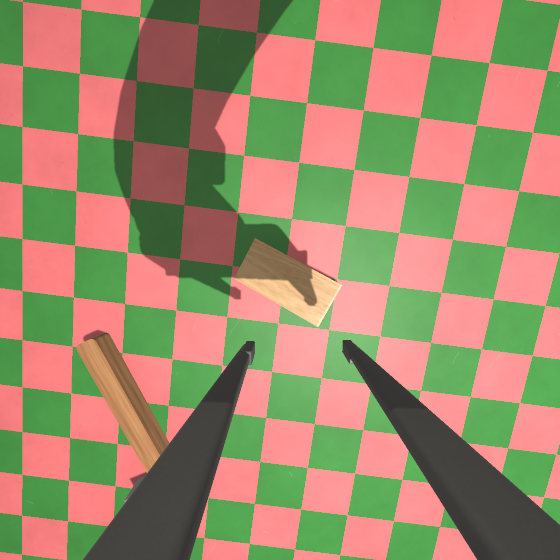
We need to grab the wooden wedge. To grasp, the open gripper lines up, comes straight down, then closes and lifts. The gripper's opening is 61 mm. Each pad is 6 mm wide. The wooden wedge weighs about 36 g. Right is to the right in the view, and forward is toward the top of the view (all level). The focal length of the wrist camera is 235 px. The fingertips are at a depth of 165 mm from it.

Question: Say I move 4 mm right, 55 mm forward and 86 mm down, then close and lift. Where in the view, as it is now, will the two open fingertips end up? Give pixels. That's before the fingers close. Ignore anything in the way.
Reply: (267, 263) and (326, 262)

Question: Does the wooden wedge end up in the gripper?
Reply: No
